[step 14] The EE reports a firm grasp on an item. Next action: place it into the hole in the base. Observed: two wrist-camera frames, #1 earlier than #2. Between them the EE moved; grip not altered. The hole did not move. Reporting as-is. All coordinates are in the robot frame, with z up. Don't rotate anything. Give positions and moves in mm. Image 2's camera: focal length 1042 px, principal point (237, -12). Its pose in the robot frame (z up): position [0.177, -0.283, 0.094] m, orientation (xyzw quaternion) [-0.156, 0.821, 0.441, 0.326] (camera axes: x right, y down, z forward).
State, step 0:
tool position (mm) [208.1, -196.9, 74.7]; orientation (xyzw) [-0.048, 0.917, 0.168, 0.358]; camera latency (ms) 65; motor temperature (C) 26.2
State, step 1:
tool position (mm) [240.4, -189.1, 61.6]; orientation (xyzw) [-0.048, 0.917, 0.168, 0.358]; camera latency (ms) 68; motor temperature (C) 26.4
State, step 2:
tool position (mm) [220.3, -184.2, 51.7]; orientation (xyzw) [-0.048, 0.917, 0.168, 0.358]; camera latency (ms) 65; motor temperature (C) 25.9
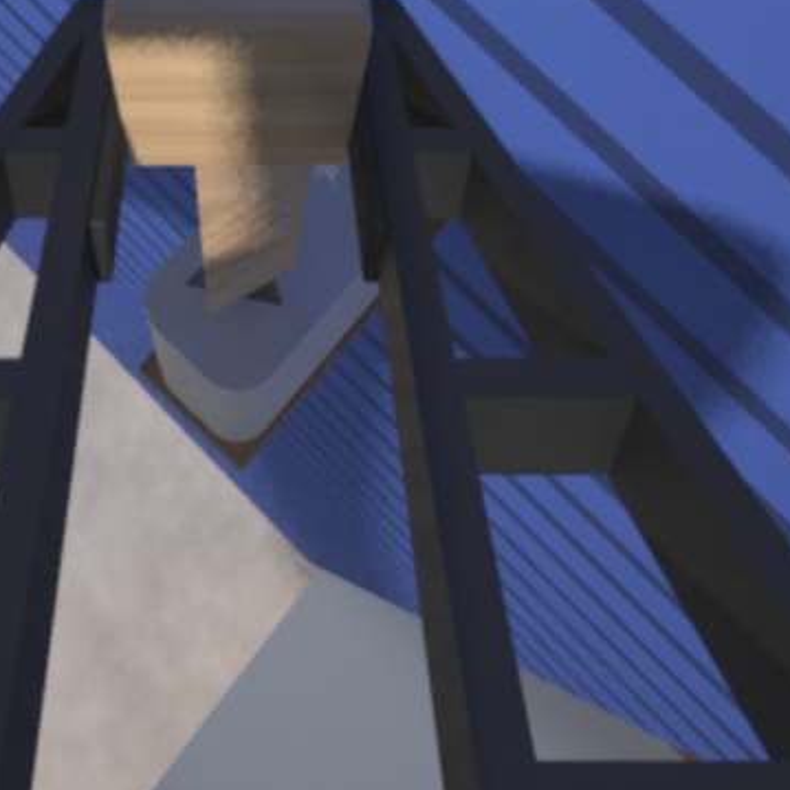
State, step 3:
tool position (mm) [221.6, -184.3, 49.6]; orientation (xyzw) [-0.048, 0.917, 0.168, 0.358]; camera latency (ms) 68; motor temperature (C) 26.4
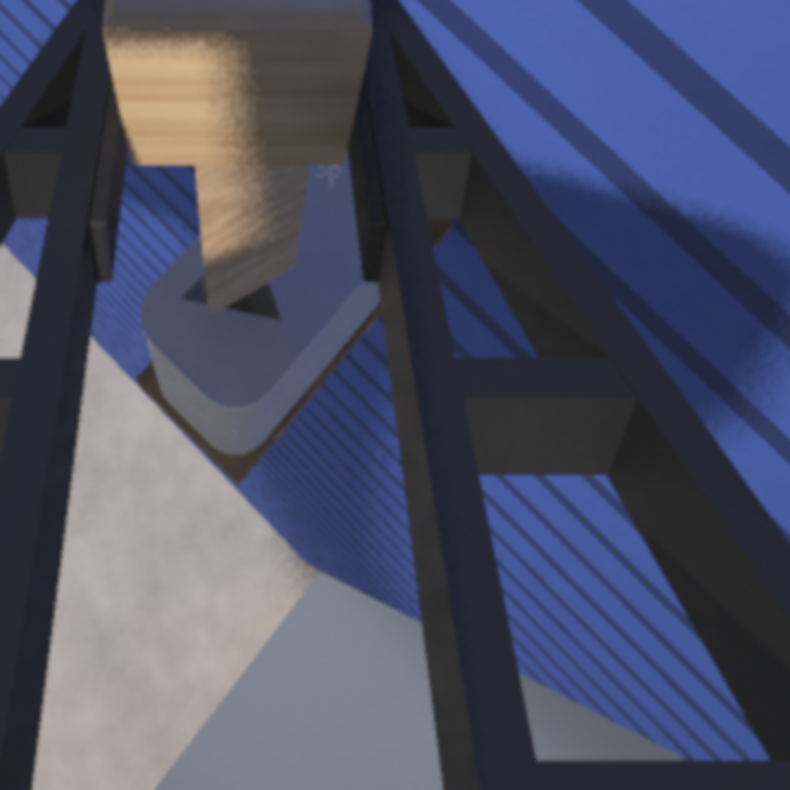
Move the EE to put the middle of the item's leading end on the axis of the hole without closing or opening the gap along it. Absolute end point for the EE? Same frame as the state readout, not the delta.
[221.7, -184.3, 49.7]
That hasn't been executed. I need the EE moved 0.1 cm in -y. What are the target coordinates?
[221.6, -185.3, 49.6]
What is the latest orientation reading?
[-0.048, 0.917, 0.168, 0.358]
